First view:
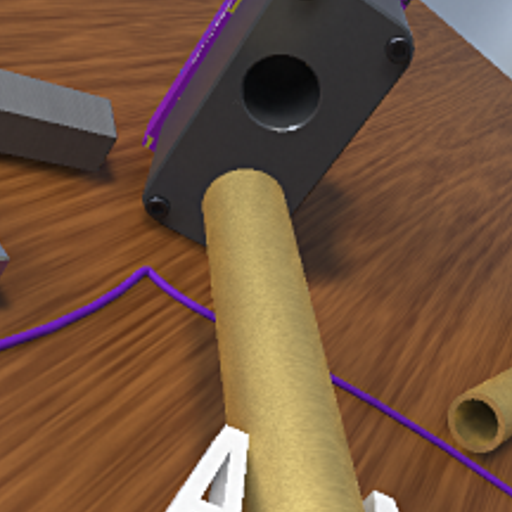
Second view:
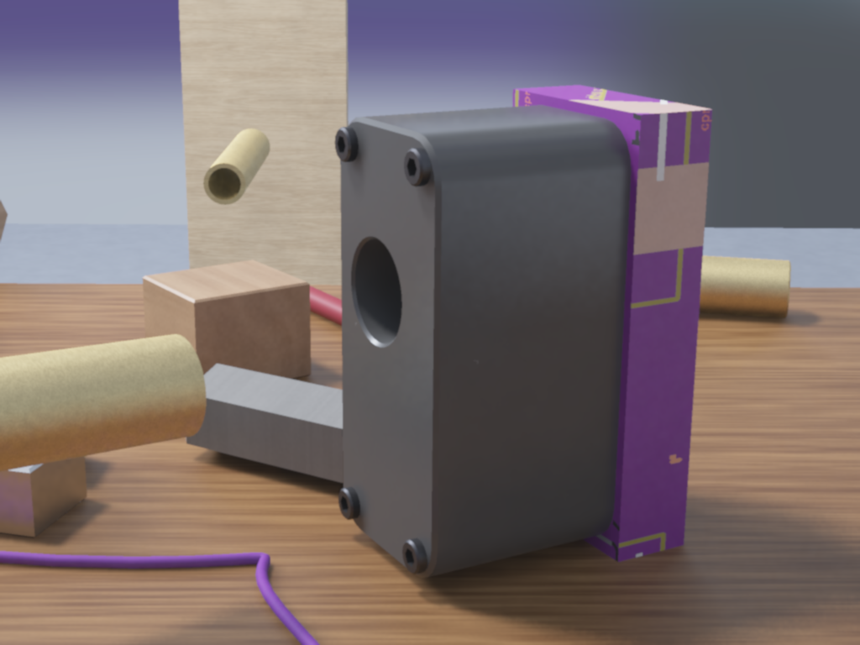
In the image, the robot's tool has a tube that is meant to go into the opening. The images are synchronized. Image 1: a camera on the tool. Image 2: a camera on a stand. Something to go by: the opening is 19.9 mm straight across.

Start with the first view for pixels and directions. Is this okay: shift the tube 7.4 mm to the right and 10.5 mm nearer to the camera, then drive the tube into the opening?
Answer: No. Swing the tube's tail end 8° to the left, pivoting on its tip. Then make that move, and slide it straight in.
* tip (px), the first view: [244, 204]
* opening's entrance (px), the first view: [281, 93]
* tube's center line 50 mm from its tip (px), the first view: [272, 357]
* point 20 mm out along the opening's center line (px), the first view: [280, 128]
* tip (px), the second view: [181, 385]
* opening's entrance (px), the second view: [375, 292]
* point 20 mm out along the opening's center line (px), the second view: [277, 305]
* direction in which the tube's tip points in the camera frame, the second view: [0.80, -0.12, 0.59]
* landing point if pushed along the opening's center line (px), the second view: [372, 355]
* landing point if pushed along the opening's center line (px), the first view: [250, 129]
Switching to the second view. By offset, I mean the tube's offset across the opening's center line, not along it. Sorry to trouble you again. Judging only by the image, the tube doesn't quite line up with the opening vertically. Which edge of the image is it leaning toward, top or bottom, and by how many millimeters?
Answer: Bottom, 11.8 mm
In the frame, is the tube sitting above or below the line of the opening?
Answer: Below
